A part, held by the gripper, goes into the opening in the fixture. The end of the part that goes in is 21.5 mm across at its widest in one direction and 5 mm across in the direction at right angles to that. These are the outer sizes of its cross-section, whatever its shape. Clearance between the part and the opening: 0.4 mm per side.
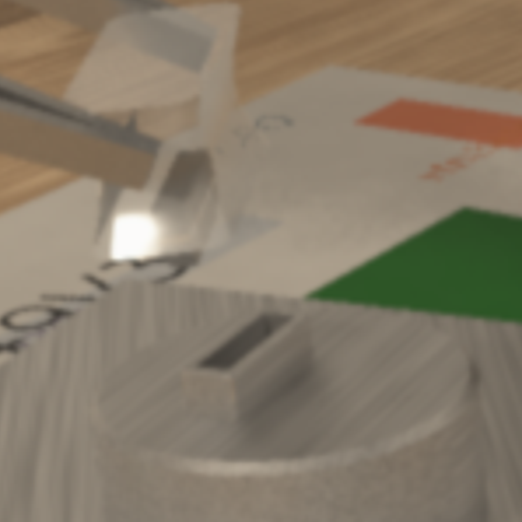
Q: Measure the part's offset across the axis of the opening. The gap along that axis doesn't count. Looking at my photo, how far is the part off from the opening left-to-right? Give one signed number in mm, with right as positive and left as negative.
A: -6.3 mm

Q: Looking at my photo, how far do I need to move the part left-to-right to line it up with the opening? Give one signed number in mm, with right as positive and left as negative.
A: +6.3 mm

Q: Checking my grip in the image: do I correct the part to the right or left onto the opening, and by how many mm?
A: Right, 6.3 mm

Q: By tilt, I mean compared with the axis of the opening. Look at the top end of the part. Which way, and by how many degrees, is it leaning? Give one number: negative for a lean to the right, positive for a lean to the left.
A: +6°

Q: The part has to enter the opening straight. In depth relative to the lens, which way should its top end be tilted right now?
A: Away from the lens

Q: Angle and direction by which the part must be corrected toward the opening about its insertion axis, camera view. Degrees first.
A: 18° clockwise

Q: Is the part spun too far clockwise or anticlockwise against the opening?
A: anticlockwise

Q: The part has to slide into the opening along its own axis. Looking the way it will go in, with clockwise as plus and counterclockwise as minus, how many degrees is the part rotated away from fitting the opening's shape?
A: -18°
